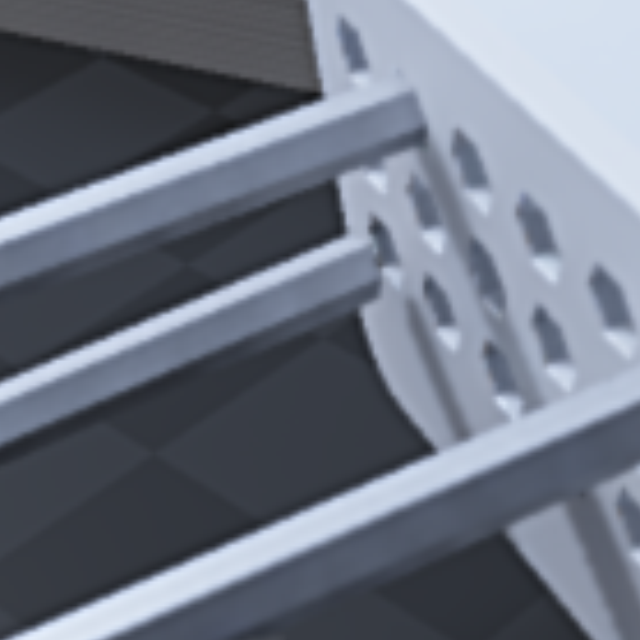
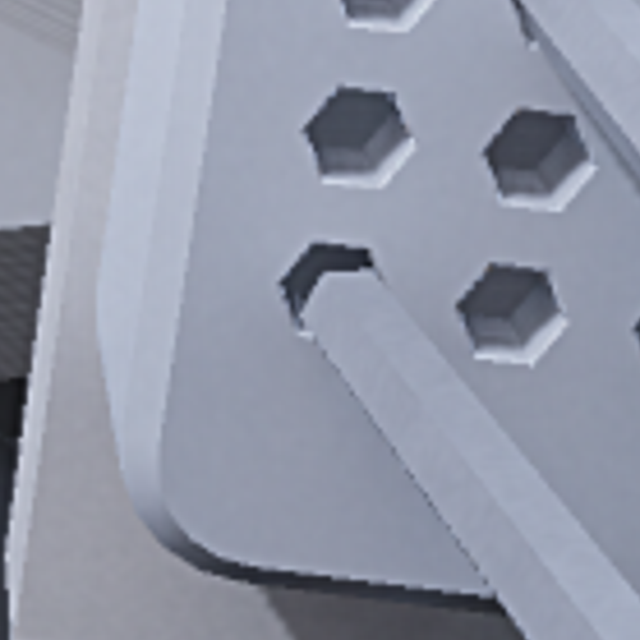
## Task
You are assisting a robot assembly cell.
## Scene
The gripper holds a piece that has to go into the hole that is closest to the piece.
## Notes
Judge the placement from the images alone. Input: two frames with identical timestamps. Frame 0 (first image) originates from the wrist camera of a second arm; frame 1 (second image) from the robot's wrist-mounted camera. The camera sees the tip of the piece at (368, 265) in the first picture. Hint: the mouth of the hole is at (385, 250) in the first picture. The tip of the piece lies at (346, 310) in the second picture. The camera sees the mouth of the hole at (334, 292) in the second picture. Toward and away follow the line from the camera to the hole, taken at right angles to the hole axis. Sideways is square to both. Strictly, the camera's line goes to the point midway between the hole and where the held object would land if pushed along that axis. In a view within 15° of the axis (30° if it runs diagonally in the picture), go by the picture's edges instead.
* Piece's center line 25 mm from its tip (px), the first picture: (47, 404)
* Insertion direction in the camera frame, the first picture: [0.87, -0.30, 0.40]
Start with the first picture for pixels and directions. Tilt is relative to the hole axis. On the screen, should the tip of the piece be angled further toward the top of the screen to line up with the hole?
No
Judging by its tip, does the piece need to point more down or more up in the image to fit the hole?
down
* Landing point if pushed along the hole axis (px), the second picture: (342, 299)
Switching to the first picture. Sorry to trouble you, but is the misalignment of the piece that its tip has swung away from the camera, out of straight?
Yes
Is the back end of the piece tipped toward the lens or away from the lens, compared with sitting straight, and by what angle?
Toward the lens, 6°
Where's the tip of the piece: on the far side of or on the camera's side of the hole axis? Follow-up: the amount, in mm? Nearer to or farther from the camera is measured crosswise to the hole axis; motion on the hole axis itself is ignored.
0 mm
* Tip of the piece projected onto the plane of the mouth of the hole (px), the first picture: (388, 257)
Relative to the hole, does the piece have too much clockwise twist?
No.
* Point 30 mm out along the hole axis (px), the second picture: (435, 543)
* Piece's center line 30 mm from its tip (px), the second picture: (529, 550)
